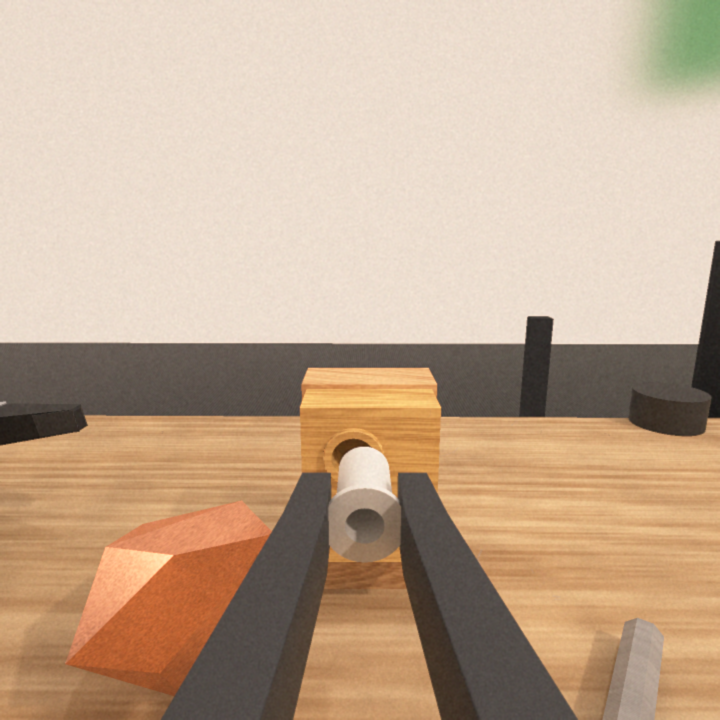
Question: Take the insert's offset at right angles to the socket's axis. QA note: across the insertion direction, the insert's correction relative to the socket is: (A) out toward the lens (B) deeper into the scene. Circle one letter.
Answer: B
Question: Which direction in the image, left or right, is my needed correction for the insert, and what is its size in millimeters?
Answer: Left, 3.4 mm
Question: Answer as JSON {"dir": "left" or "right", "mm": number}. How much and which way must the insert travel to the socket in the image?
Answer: {"dir": "left", "mm": 3.4}
